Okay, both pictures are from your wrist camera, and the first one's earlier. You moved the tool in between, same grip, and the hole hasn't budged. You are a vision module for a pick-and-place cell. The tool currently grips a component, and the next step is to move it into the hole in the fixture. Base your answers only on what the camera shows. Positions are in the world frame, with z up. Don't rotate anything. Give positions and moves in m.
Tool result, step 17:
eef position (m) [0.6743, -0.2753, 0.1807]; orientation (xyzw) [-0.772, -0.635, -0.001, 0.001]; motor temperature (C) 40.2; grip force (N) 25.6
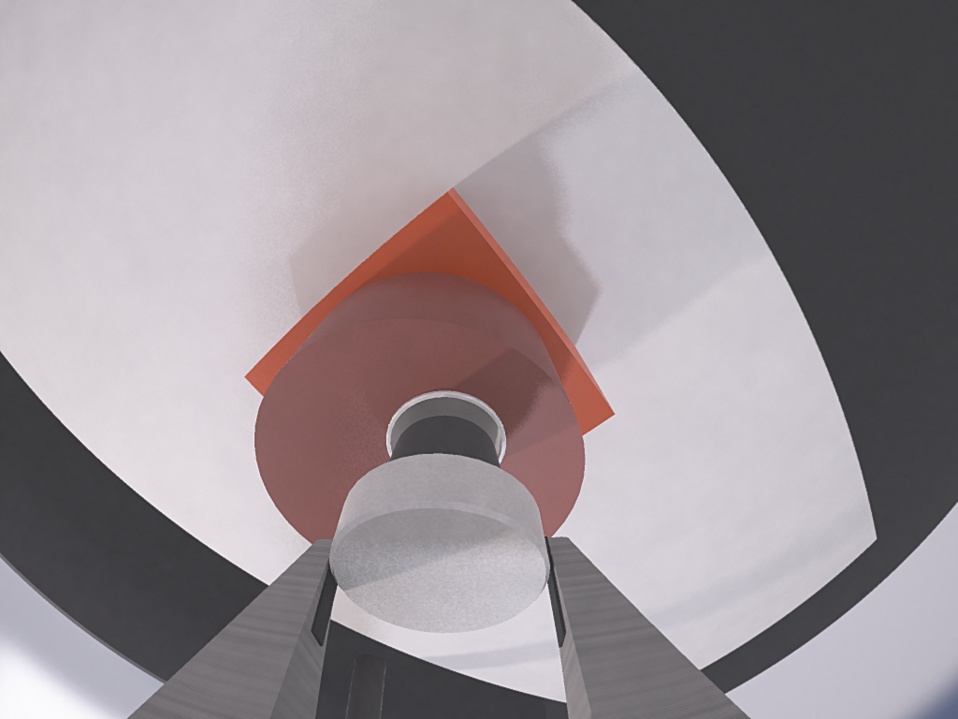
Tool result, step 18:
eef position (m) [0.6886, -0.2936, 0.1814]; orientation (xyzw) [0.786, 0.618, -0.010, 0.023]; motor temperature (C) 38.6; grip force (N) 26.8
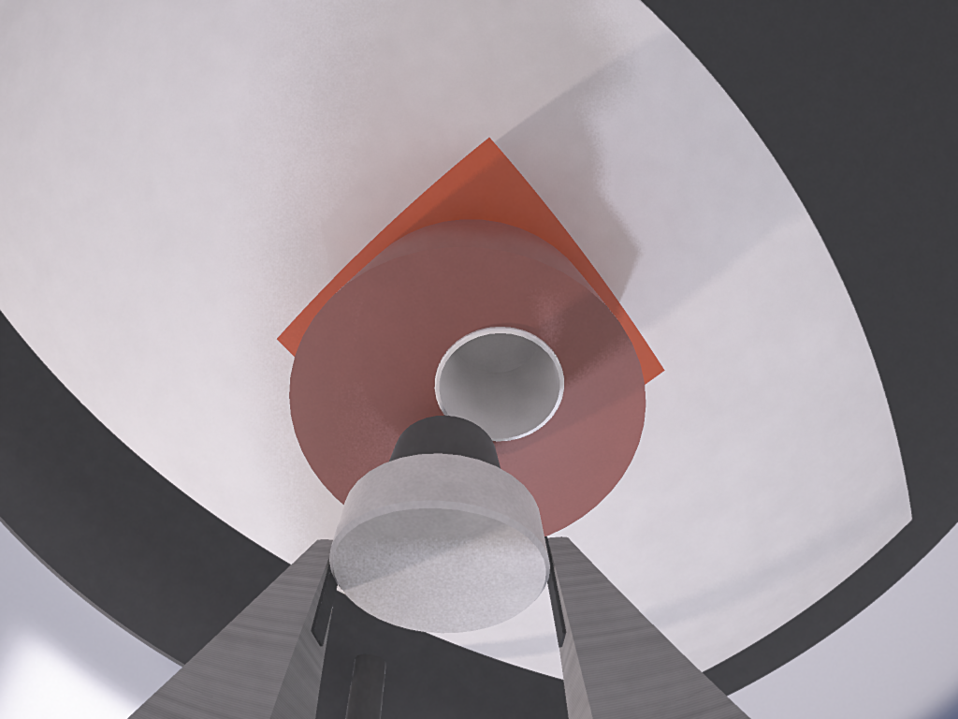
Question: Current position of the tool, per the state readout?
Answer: [0.6886, -0.2936, 0.1814]
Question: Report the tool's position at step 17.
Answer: [0.6743, -0.2753, 0.1807]
